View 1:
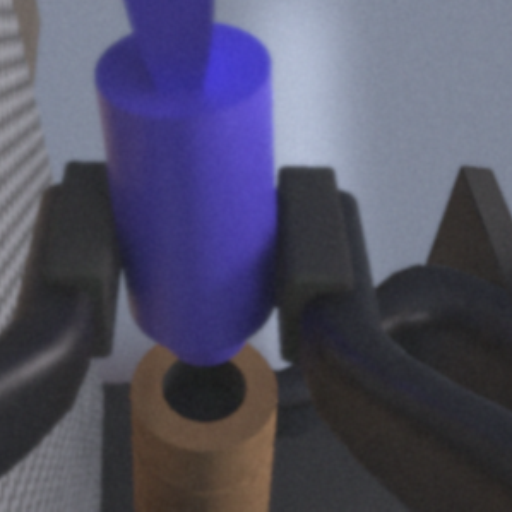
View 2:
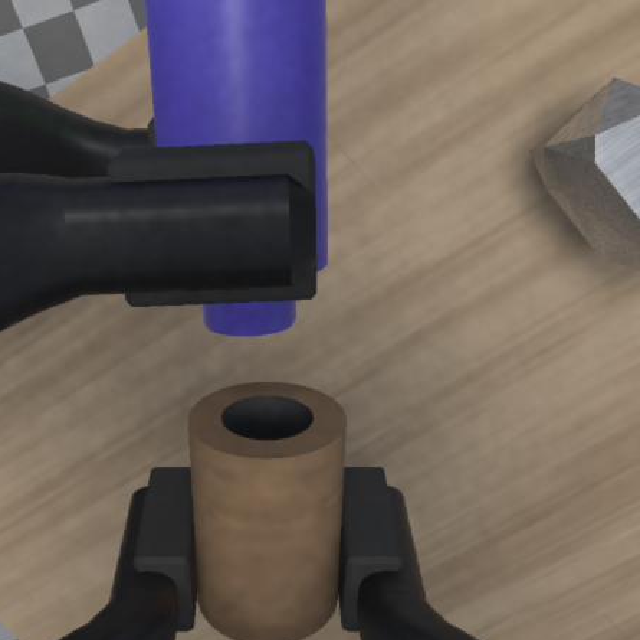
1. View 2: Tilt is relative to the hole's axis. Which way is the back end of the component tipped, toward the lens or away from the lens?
Away from the lens

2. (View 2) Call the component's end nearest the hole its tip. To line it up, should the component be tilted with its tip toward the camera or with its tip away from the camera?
Tilt it 5° with its tip away from the camera.

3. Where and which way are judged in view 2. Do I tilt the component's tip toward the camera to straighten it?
No.

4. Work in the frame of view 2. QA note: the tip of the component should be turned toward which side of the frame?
Left

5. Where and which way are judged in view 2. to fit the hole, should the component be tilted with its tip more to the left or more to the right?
left

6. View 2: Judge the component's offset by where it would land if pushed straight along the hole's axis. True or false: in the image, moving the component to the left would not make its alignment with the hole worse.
False

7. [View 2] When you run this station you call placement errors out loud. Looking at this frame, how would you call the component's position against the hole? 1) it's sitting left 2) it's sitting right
1

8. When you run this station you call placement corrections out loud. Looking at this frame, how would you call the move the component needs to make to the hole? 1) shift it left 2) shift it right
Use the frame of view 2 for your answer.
2
